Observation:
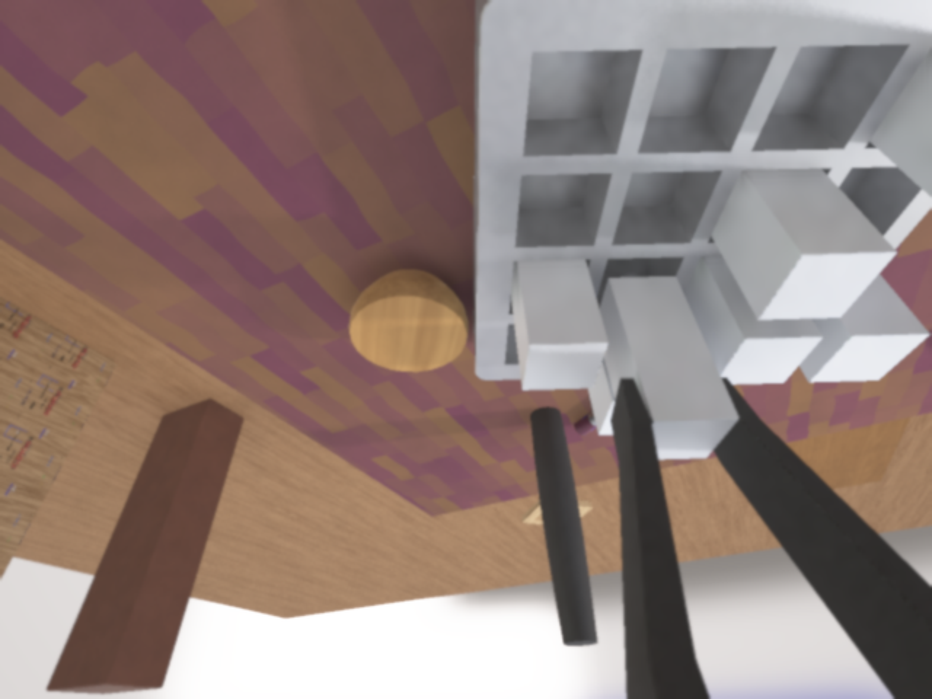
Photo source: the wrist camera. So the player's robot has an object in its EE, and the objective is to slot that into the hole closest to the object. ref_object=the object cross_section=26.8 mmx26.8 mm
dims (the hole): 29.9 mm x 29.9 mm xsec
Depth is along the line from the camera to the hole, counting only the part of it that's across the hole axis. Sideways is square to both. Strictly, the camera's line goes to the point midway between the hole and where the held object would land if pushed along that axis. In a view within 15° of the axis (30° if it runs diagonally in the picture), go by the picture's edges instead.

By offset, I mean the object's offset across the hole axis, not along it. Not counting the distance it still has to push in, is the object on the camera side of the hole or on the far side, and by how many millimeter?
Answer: On the far side, 5 mm.
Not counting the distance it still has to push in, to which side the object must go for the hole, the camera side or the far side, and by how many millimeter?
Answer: To the camera side, 5 mm.
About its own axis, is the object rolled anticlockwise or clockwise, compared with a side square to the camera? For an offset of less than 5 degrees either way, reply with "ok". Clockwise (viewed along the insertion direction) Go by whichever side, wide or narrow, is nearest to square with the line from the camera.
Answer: clockwise
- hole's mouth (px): (635, 286)
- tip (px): (633, 300)
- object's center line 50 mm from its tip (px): (668, 401)
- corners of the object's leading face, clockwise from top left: (608, 277), (675, 275), (655, 321), (595, 323)
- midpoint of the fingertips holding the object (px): (666, 400)
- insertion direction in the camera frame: [-0.03, -0.78, 0.63]
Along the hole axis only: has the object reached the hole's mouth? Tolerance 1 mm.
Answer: no
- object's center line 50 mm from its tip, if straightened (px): (668, 401)
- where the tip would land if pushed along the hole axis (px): (631, 296)
